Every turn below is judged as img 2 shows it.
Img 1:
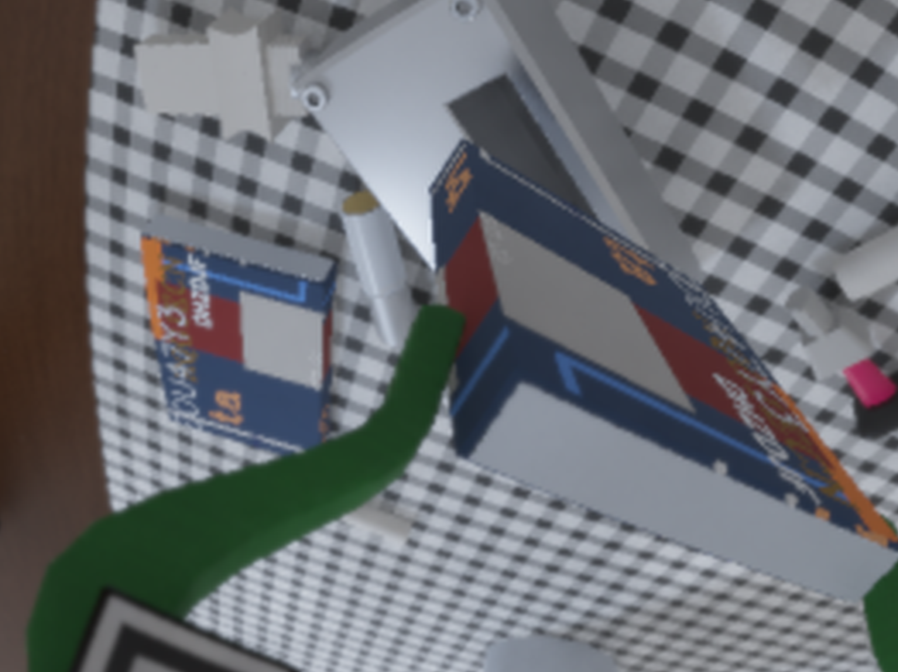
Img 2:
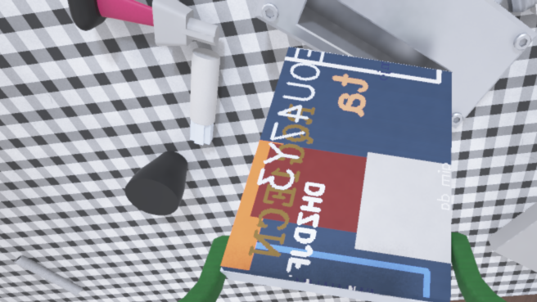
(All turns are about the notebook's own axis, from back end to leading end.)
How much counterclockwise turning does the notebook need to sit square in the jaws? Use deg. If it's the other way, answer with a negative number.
4
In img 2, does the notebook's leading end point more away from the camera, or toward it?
away
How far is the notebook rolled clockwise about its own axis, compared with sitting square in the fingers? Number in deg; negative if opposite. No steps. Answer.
4
